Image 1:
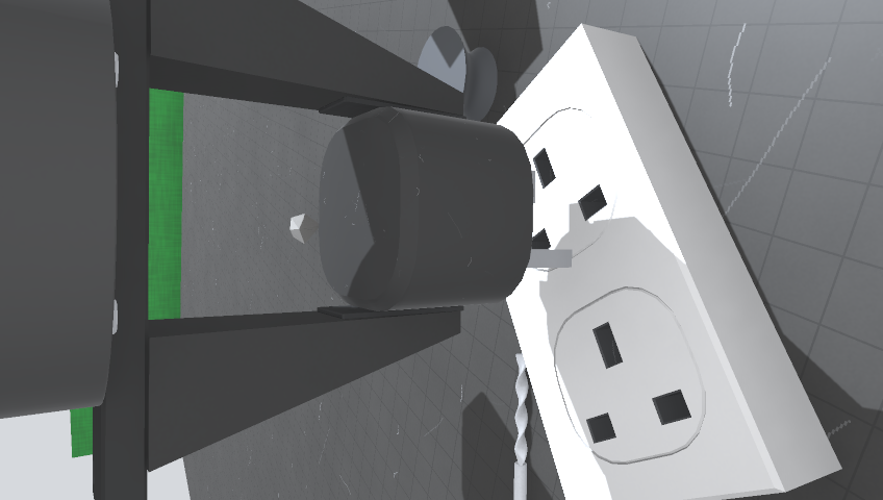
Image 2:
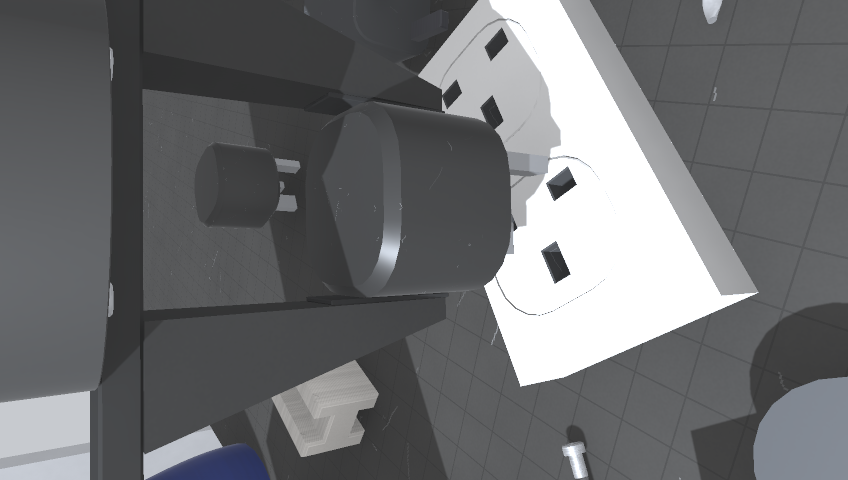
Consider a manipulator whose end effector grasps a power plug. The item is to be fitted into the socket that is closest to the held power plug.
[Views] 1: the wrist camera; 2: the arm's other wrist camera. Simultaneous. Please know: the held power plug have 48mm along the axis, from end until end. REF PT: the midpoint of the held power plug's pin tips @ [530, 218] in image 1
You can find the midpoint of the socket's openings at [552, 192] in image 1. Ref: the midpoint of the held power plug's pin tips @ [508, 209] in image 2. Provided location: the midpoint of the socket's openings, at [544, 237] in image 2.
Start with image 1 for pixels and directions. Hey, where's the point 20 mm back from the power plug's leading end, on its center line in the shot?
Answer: [466, 215]
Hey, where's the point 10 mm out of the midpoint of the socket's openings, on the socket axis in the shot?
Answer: [522, 191]
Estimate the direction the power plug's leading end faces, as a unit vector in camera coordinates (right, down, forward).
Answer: [0.82, 0.00, 0.57]
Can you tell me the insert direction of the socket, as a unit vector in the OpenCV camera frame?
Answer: [0.86, -0.02, 0.50]
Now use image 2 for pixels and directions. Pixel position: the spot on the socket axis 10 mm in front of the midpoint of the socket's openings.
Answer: [519, 235]
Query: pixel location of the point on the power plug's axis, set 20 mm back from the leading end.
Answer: [446, 206]
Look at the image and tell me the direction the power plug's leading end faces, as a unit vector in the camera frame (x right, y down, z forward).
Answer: [0.82, 0.00, 0.57]
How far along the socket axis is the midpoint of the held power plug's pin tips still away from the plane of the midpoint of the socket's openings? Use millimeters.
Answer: 10.0 mm
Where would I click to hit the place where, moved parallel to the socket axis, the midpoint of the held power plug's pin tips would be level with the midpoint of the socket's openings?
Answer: [534, 211]
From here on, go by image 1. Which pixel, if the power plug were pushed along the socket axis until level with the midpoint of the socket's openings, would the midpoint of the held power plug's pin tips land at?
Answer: [561, 218]
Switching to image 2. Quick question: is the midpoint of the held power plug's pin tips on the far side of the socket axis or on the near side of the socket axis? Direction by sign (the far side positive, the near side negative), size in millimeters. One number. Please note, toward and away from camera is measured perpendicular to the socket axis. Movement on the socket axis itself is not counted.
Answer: 4.1
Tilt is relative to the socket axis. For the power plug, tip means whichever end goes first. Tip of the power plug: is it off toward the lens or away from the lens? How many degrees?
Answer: Toward the lens, 4°
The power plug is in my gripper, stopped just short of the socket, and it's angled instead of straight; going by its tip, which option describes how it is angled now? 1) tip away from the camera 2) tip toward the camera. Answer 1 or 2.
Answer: 2
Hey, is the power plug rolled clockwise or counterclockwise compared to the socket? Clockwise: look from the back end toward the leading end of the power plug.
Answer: Clockwise
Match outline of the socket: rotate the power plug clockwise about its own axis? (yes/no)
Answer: No
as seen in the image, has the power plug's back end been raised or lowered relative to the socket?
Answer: it's been lowered.
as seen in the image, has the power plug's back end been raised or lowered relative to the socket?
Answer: it's been lowered.
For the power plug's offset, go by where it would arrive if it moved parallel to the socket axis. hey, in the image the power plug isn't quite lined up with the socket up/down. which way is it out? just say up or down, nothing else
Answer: up
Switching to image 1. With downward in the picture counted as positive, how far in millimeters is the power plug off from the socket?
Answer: +6.7 mm
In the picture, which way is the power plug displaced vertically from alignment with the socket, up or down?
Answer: Down
